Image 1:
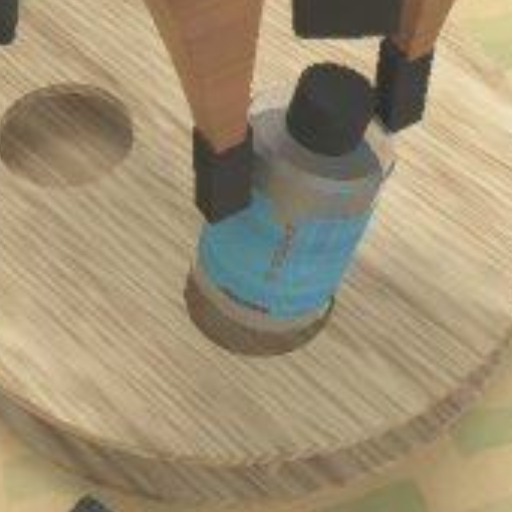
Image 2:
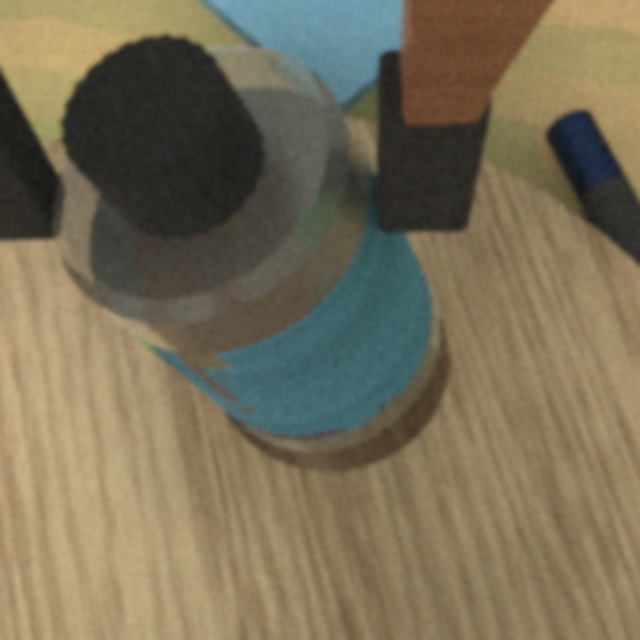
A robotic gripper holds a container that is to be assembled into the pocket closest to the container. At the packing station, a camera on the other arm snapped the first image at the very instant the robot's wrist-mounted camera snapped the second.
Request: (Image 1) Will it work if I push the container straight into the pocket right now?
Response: No. Swing the container's top 13° left and 8° to the near side, pivoting on its leading end. Then guide it straight in.
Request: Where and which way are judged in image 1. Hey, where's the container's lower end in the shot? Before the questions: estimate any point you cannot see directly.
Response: [261, 278]
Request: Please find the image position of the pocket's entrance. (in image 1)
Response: [259, 290]
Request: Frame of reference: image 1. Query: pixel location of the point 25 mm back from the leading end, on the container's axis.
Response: [288, 211]
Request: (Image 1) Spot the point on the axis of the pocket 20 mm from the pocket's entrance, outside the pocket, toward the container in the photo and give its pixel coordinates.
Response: [262, 245]
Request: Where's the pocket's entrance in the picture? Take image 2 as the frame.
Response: [330, 354]
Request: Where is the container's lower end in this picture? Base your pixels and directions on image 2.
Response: [329, 342]
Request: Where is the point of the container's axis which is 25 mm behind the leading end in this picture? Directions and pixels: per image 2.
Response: [273, 273]
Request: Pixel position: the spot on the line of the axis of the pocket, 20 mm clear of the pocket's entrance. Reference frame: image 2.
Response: [326, 304]
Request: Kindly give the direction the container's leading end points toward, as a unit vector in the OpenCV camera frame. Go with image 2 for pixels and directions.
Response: [0.27, 0.42, 0.87]
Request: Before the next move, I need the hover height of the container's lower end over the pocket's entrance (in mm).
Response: 5.4
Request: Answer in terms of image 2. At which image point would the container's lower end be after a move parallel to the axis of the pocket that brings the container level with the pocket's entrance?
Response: [330, 354]
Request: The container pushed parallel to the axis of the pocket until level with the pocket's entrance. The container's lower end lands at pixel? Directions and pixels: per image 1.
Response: [260, 290]
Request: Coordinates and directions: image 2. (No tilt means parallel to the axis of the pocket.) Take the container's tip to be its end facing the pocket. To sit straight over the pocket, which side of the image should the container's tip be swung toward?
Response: Left
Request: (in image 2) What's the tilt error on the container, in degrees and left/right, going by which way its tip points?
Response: 15° right
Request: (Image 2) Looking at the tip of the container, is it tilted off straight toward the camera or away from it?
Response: Toward
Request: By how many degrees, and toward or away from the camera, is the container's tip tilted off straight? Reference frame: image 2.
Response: 2 degrees, toward the camera.
